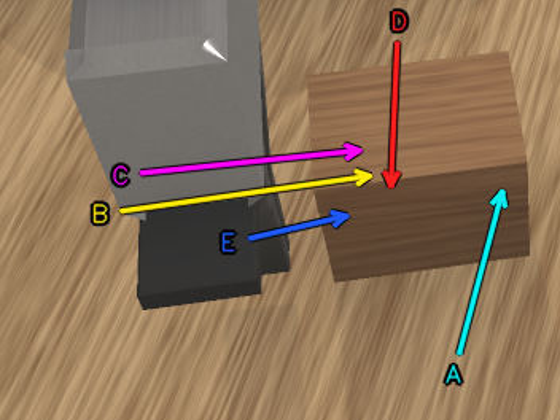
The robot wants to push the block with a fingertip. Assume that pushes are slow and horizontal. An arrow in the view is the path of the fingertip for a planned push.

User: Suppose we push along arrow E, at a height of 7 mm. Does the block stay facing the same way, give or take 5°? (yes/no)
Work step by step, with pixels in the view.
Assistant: The push goes from (250, 238) to (346, 216).
In the view, it goes mostly right.
The center of mass is at (420, 167). Projected to the push's height, it's at (424, 197).
The push's line passes through the center of mass.
Pushing right, through the center of mass, slides it with almost no turn.
Answer: yes
